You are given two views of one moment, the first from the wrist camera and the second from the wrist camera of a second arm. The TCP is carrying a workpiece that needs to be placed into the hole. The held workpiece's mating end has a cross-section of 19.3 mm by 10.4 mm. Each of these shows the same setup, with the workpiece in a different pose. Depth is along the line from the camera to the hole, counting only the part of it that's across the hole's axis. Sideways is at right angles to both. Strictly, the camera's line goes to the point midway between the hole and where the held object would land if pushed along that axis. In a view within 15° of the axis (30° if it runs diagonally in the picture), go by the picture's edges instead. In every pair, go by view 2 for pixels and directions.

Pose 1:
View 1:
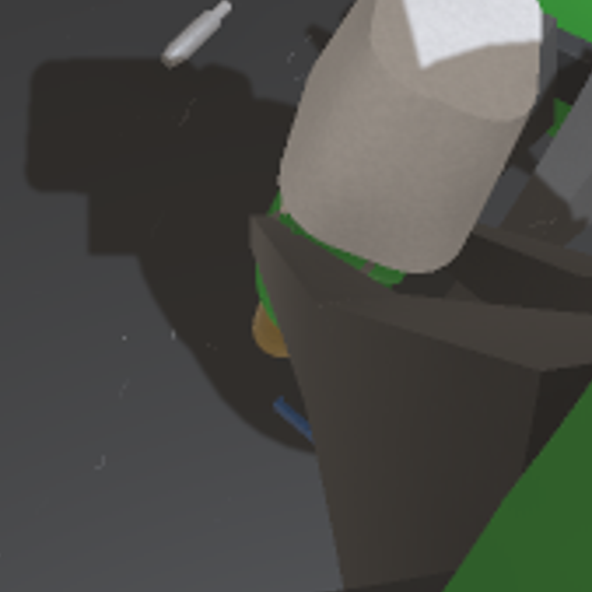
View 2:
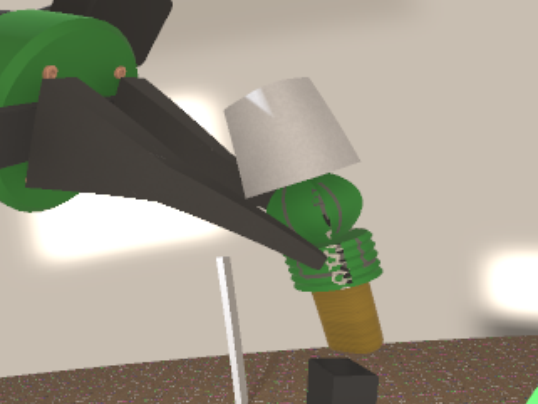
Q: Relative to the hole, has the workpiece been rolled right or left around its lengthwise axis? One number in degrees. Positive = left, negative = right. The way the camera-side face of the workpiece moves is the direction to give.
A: -29
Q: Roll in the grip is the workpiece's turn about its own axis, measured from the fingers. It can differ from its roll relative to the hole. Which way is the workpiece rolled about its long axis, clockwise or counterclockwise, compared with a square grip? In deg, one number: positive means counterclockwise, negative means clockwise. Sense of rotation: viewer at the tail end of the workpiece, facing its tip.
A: -26
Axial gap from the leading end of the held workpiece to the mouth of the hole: 0.005 m

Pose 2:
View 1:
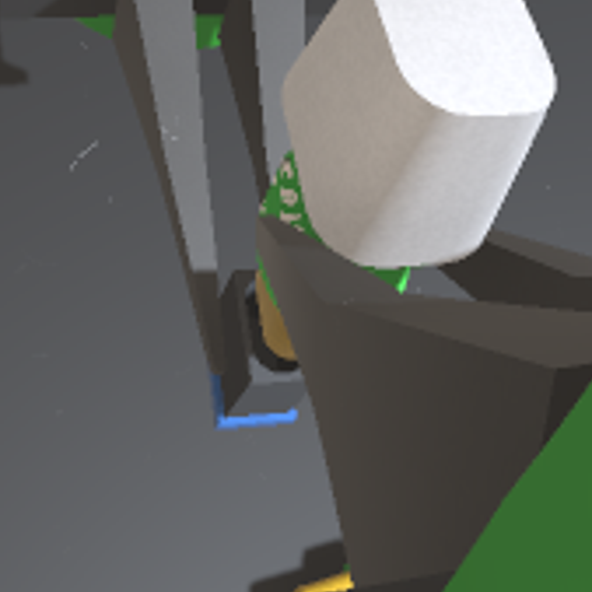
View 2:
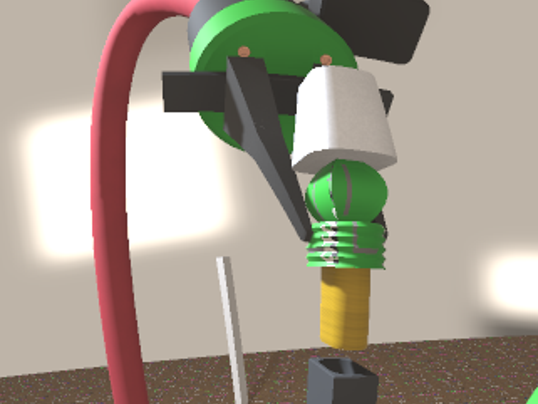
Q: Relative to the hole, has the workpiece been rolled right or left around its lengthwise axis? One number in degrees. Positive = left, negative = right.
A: 0
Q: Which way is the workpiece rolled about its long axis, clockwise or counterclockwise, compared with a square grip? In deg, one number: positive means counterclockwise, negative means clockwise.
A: 0
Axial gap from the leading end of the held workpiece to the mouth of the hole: 0.006 m

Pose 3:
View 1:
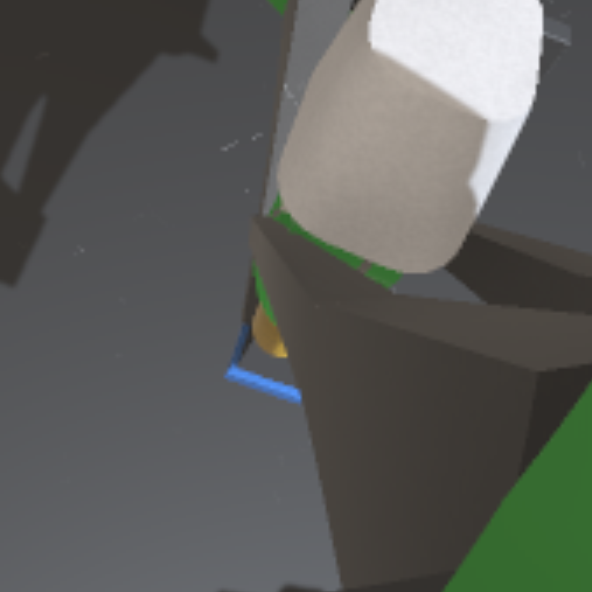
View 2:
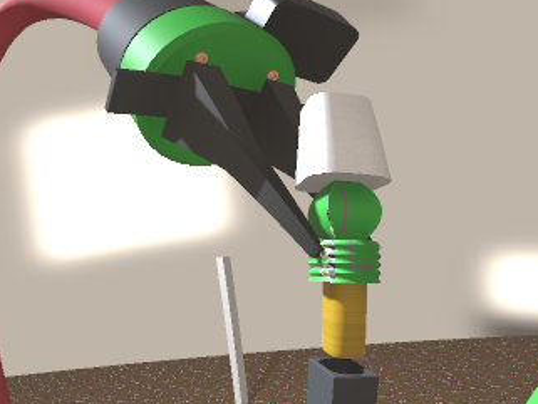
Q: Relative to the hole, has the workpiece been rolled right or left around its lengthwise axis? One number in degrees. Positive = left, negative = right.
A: 3
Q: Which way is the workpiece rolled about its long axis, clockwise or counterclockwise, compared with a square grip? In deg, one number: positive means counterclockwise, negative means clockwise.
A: -28
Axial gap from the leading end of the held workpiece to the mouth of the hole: 0.002 m

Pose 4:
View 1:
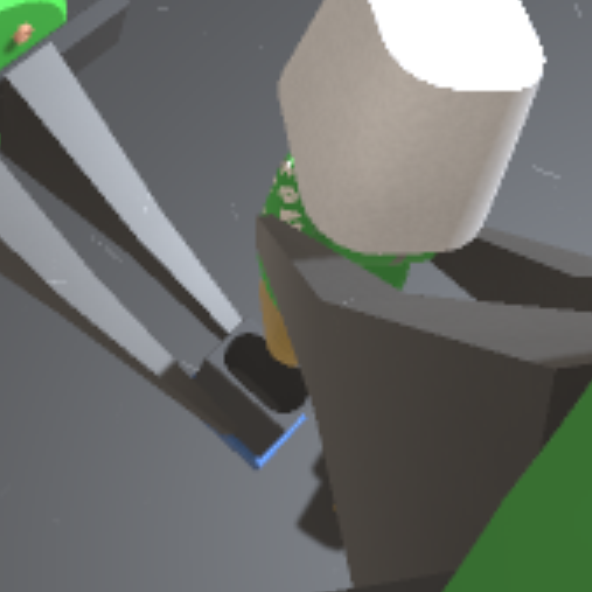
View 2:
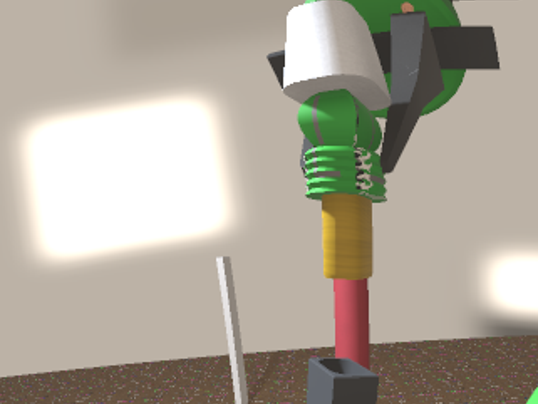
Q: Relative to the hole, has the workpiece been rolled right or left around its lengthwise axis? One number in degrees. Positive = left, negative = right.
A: 43
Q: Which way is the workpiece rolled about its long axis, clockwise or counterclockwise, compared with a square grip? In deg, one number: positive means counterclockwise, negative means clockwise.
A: -2
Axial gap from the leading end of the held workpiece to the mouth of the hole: 0.025 m

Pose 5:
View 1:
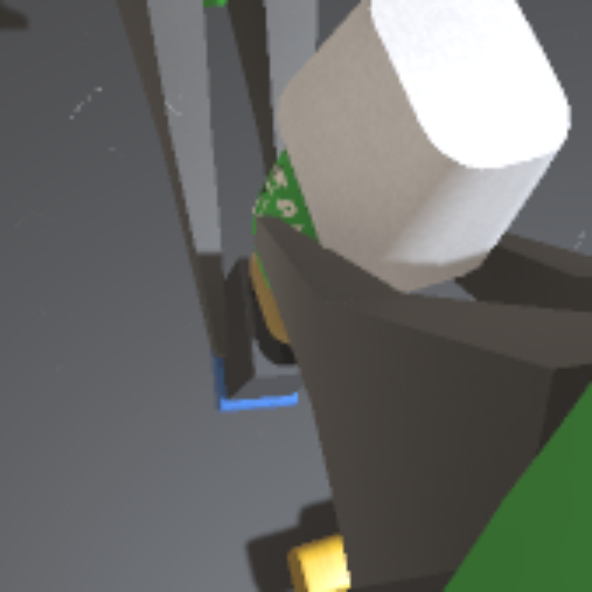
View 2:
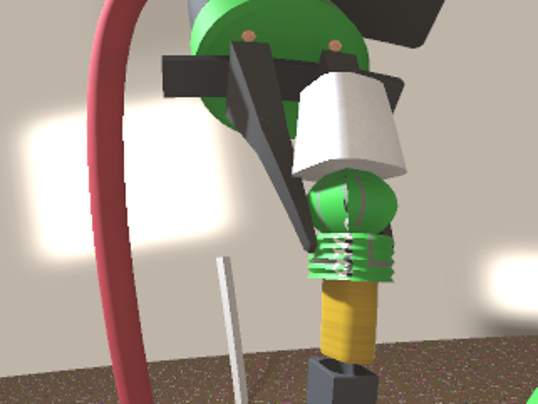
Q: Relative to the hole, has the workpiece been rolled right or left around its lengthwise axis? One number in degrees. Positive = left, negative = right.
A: -10
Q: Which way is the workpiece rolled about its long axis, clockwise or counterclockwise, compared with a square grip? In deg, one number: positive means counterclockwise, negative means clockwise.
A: 10
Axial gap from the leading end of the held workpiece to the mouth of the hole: 0.003 m
